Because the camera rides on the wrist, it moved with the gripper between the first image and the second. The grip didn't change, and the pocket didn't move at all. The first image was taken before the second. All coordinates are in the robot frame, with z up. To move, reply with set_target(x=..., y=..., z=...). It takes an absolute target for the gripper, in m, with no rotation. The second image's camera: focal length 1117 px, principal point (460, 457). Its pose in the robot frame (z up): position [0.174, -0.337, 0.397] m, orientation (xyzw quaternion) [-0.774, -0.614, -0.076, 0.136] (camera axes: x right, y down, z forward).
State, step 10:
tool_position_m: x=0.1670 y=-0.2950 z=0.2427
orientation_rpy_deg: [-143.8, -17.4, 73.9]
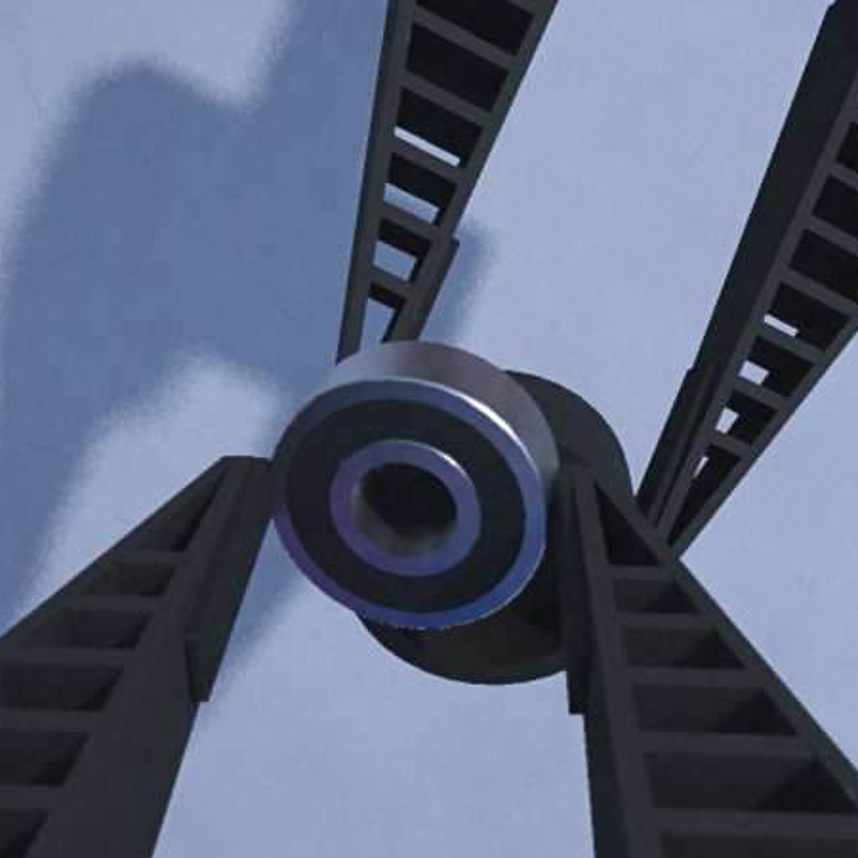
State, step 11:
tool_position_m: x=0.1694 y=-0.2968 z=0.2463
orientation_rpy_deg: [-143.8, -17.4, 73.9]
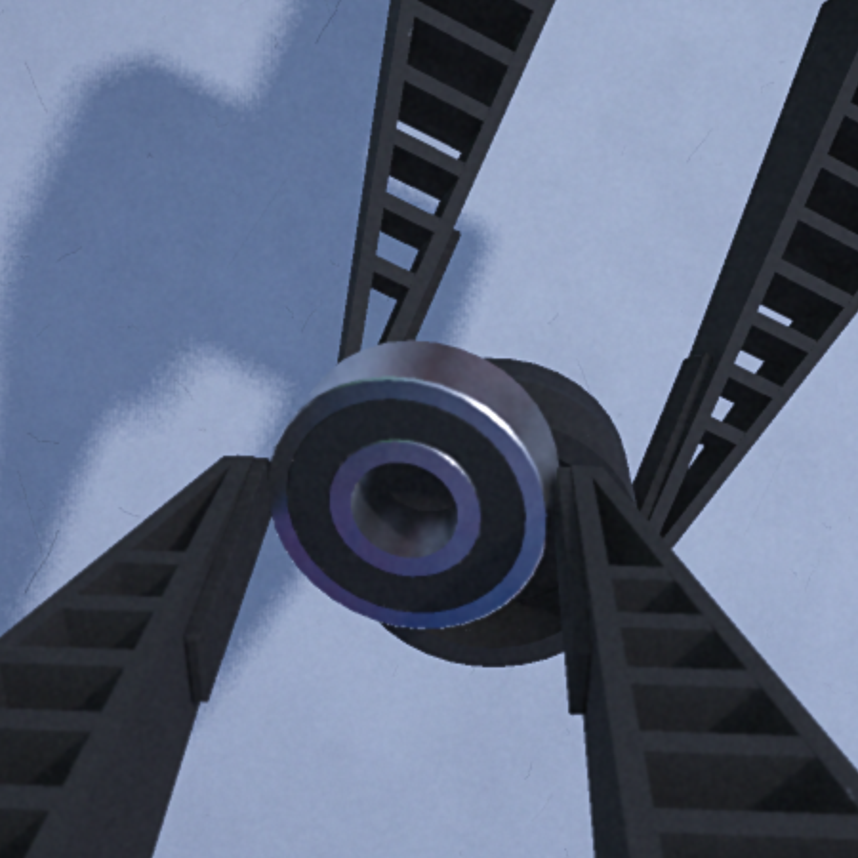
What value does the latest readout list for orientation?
[-143.8, -17.4, 73.9]

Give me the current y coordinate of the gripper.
-0.2968

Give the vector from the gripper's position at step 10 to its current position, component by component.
x=0.0024 y=-0.0018 z=0.0036
